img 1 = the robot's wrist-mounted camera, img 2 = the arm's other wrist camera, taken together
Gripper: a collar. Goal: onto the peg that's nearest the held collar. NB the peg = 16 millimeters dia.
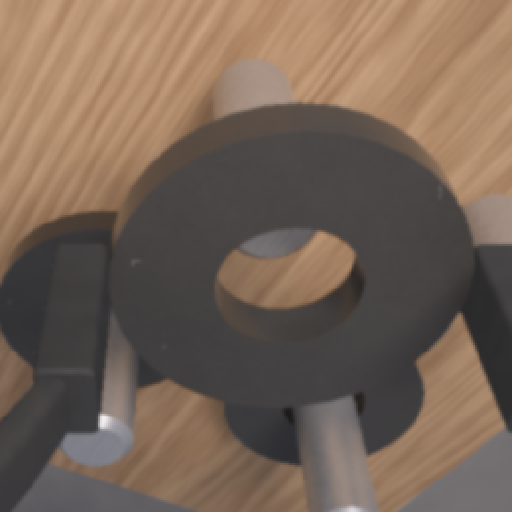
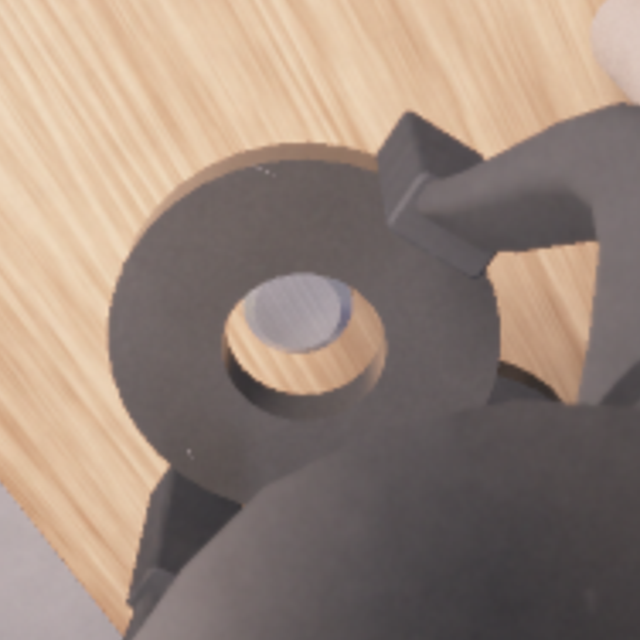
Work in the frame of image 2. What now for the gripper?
It's lined up and straight, so slide it straight on.

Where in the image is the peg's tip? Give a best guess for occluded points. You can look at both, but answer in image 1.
(271, 227)

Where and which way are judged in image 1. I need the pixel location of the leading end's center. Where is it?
(283, 255)

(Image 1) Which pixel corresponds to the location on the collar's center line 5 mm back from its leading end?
(287, 277)

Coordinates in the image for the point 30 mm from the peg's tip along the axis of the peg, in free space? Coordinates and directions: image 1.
(293, 366)

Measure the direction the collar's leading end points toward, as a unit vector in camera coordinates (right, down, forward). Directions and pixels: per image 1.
[0.00, -0.63, 0.78]

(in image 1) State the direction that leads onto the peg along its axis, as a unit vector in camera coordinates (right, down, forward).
[0.00, -0.63, 0.78]

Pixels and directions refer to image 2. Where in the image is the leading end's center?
(304, 325)

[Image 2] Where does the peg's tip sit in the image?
(297, 310)

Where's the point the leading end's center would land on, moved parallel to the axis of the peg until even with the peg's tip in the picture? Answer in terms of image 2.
(304, 305)

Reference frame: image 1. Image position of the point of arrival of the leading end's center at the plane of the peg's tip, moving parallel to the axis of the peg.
(279, 229)
